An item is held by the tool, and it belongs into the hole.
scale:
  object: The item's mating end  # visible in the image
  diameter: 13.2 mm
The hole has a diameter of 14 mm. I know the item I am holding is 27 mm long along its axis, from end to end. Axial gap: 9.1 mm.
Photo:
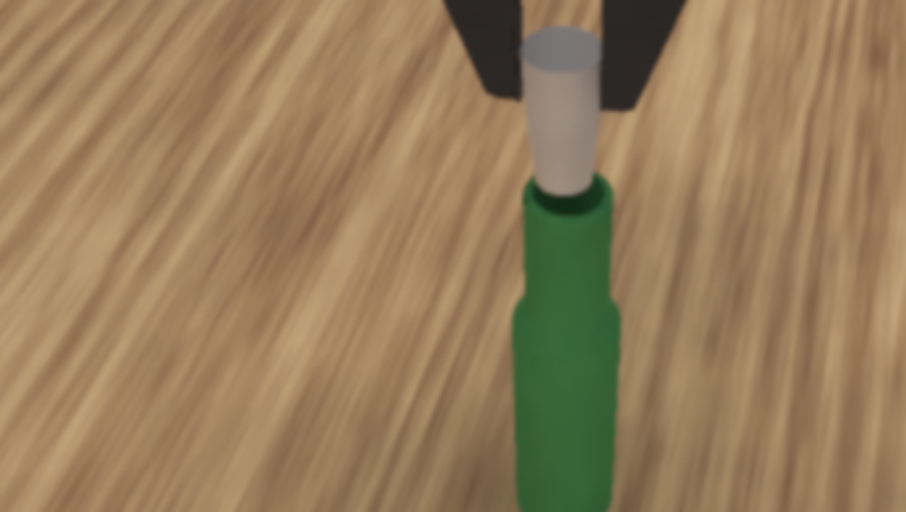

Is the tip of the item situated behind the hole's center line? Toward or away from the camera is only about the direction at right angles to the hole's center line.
no

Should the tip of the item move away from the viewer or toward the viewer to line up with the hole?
away

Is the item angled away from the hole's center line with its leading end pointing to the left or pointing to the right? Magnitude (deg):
right, 1 deg
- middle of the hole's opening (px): (568,192)
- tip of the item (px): (563,177)
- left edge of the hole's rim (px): (531,191)
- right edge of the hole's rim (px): (604,192)
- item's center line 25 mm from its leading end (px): (562,59)
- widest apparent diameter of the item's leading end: 57 px
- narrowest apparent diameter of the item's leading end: 36 px
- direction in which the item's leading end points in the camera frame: [-0.03, 0.68, 0.74]
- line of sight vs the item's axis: 51 deg
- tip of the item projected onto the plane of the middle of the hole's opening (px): (563,215)
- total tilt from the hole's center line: 1 deg
